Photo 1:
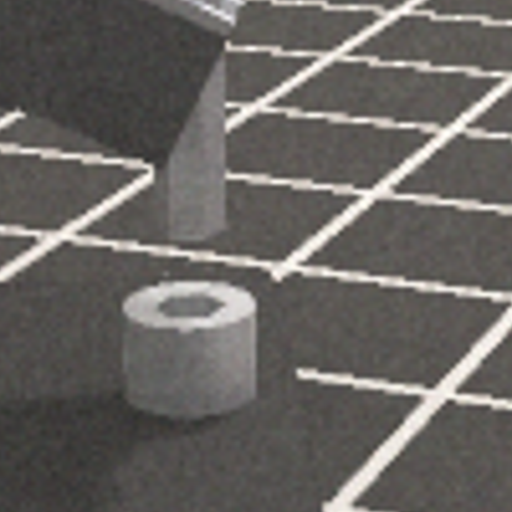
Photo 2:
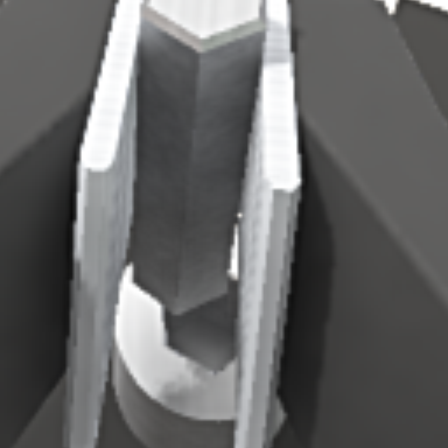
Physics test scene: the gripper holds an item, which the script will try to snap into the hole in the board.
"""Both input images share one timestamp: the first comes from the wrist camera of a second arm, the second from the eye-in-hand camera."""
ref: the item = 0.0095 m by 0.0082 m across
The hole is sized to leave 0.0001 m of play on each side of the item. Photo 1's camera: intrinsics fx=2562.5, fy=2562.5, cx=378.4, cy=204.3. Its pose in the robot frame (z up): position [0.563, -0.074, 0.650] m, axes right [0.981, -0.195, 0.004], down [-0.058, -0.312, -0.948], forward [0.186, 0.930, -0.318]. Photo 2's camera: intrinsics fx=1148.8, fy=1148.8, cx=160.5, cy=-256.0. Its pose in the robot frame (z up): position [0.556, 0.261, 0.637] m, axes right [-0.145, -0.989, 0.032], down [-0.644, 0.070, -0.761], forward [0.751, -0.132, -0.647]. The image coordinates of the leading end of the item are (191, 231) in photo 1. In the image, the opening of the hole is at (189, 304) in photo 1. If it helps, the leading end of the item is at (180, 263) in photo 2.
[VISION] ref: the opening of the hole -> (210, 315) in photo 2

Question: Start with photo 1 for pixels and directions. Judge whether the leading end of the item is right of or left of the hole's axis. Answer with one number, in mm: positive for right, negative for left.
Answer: 0.5

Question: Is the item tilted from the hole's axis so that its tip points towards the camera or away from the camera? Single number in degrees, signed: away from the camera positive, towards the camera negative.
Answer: 0

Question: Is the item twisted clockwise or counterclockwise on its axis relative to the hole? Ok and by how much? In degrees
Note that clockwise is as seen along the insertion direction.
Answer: 9° clockwise

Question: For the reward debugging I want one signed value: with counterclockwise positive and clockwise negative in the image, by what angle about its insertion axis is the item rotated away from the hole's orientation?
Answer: -9°

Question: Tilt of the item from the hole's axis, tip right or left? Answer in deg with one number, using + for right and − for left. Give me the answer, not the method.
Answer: 0

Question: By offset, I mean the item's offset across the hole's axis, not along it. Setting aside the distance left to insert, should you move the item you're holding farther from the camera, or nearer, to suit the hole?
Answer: Nearer

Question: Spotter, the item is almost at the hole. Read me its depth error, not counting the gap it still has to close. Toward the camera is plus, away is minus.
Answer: -3.2 mm
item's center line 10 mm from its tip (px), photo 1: (189, 160)
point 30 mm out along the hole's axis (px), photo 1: (184, 89)
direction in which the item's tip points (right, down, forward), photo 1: [0.00, 0.95, 0.32]
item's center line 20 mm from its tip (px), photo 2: (192, 139)
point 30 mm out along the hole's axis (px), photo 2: (234, 140)
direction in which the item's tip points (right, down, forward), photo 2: [-0.03, 0.76, 0.65]
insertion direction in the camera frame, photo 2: [-0.03, 0.76, 0.65]
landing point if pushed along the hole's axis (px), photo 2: (176, 310)
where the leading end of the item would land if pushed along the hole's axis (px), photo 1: (192, 296)
